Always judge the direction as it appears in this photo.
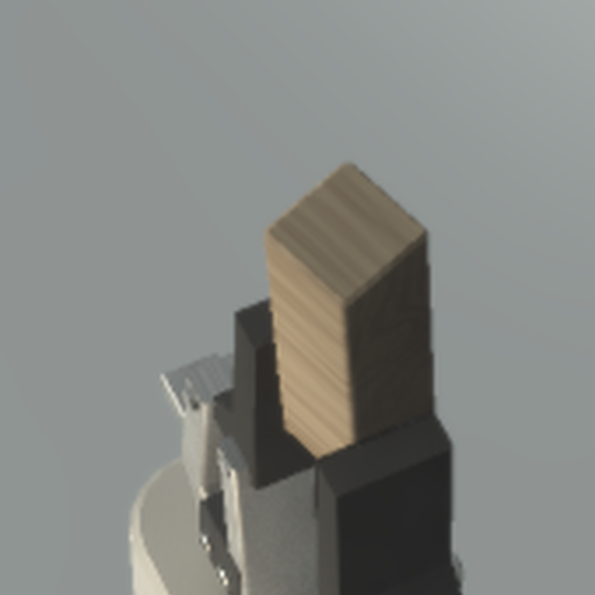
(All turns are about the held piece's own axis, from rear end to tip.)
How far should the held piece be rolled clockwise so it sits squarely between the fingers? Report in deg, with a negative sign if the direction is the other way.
18
